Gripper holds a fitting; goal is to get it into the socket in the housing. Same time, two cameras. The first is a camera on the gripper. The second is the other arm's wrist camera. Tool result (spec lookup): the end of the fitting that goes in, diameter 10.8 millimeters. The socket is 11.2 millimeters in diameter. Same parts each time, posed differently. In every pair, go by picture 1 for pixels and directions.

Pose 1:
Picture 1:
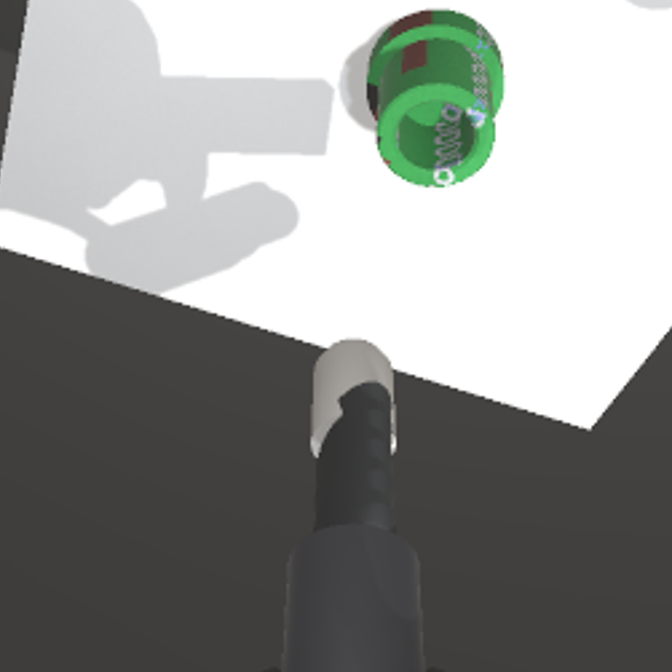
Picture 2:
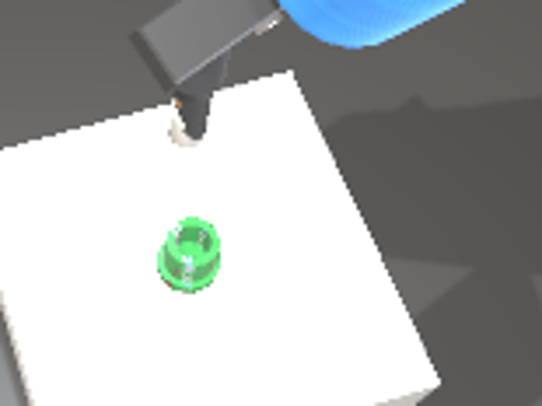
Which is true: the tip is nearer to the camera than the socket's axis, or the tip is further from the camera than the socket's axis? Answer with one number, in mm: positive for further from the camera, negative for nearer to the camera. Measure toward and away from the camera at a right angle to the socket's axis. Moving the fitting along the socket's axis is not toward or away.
+20
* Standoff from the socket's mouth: 26 mm

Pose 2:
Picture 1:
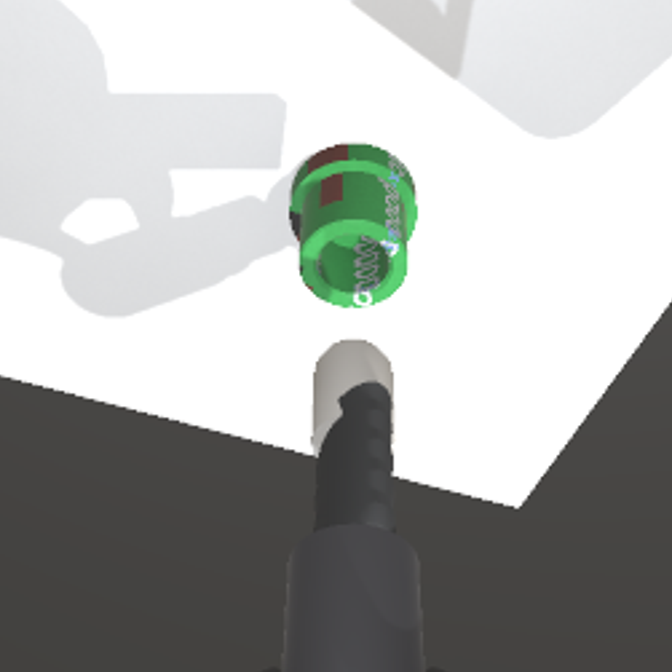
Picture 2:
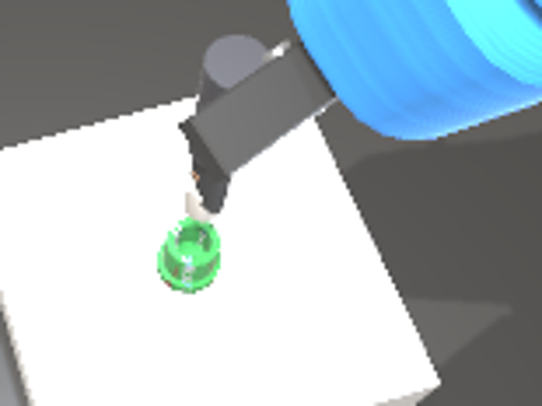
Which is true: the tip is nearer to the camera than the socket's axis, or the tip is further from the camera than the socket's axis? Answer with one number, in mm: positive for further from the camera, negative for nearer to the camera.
0
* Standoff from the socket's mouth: 22 mm
